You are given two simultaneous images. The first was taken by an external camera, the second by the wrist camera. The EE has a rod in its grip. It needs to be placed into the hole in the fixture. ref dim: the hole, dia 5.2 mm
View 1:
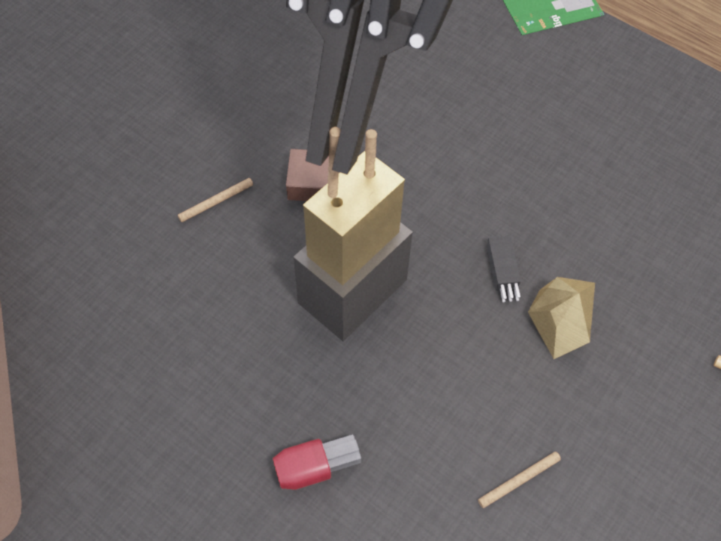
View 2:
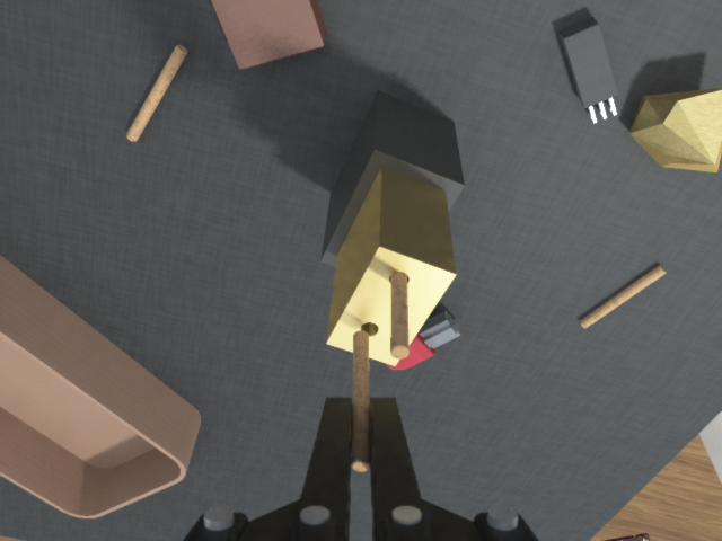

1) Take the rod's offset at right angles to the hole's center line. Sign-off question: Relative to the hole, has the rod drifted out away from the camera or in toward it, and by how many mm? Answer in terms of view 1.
Out away from the camera, 1.7 mm
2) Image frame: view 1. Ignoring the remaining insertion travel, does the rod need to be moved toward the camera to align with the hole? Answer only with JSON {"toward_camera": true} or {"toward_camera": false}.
{"toward_camera": true}
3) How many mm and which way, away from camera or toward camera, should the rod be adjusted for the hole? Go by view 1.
1.7 mm toward the camera.
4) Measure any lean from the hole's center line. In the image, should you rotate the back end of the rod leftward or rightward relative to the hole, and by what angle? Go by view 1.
Leftward, 2°
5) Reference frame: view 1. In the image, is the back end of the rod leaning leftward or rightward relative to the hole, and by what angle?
Rightward, 2°
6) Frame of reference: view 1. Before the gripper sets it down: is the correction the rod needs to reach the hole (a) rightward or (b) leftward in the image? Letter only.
a
